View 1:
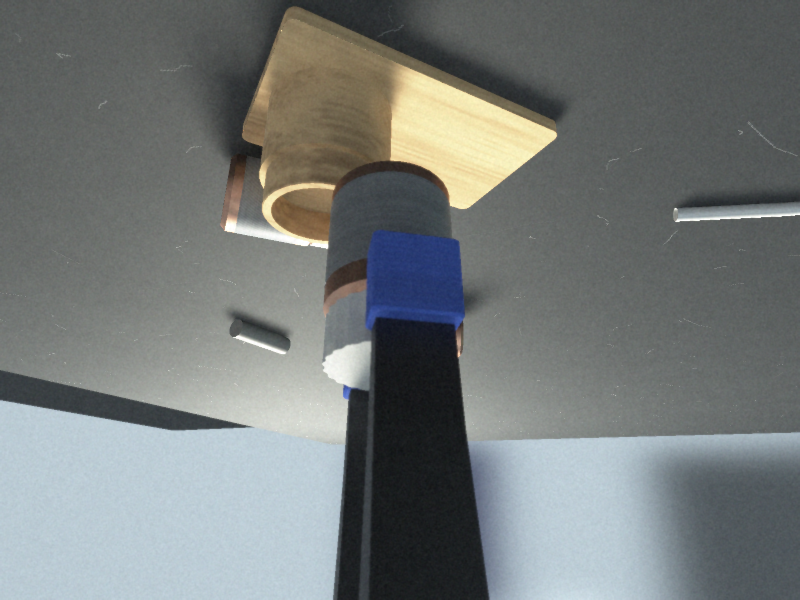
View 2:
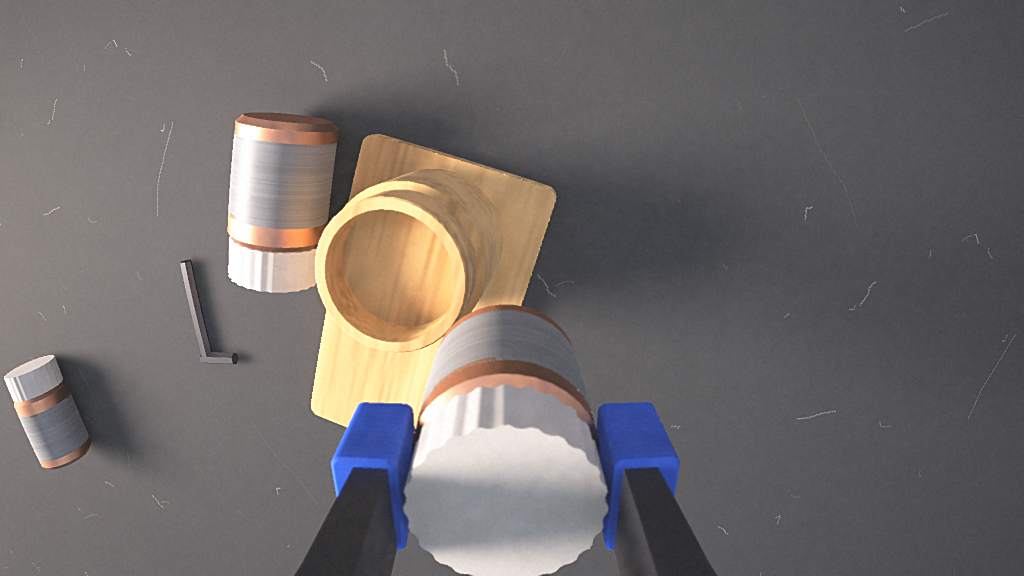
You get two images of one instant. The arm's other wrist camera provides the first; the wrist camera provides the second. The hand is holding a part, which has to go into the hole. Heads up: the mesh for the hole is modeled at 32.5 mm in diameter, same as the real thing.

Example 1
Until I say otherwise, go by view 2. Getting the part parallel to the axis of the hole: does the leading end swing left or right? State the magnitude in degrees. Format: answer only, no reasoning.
9° right
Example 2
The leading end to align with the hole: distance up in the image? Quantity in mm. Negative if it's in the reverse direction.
+17
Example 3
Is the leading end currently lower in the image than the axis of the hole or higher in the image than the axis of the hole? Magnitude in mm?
17 mm lower
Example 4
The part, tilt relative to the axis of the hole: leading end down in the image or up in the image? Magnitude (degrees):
1° down
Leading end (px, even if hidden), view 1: (390, 197)
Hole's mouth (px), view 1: (323, 216)
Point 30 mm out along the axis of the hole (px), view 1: (315, 305)
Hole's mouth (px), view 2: (387, 278)
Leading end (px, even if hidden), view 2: (505, 368)
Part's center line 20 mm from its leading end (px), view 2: (505, 413)
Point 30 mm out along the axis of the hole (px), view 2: (333, 324)
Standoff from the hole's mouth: 9 mm
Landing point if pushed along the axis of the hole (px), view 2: (511, 352)
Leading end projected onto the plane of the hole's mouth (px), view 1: (391, 170)
